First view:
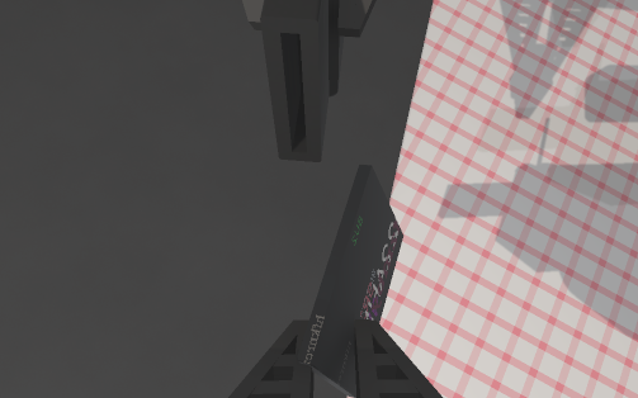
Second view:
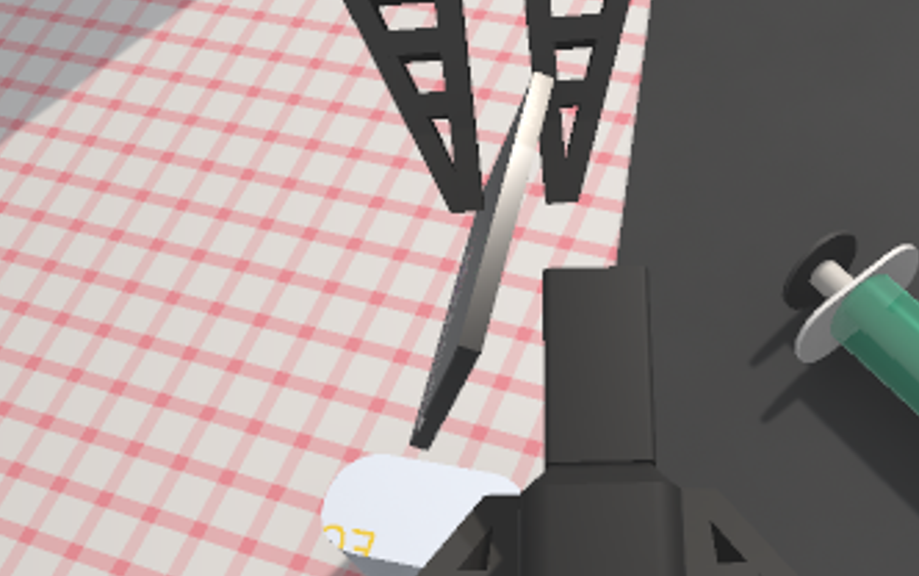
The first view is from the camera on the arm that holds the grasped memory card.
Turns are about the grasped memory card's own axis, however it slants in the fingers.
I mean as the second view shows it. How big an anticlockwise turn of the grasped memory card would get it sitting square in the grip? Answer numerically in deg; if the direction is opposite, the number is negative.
+18.9

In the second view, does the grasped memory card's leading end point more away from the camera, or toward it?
Toward

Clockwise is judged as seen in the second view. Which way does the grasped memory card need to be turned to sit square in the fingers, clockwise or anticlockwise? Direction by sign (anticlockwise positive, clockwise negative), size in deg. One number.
+18.9
